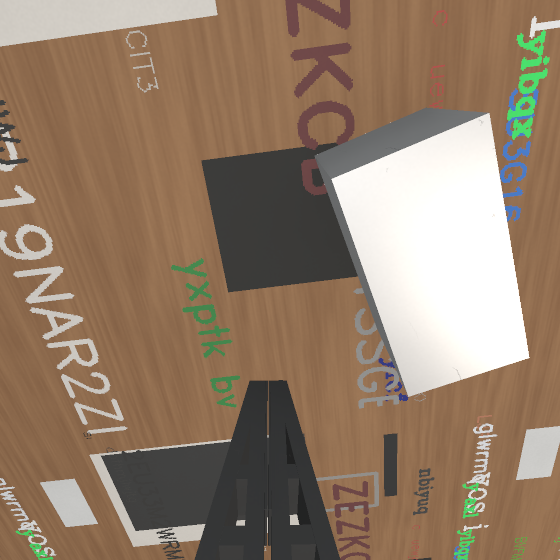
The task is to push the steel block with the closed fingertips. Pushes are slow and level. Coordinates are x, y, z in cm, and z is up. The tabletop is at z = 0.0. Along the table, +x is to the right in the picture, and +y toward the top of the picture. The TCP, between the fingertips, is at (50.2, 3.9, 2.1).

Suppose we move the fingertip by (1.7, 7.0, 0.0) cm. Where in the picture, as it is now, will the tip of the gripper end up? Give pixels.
(345, 135)

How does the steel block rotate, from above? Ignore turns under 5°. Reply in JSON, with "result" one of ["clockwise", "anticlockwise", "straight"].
{"result": "clockwise"}
